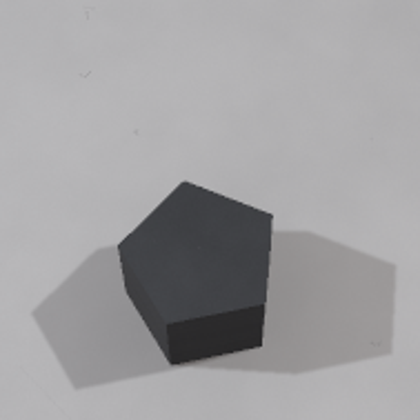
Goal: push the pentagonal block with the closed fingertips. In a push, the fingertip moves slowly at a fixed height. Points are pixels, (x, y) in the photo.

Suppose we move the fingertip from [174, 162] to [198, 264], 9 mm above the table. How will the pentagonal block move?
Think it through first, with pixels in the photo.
In the photo, it goes mostly down.
The center of mass is at [202, 276]. Projected to the push's height, it's at [202, 287].
The push's line passes through the center of mass.
Pushing down, through the center of mass, slides it with almost no turn.
Answer: It slides along with almost no turn.
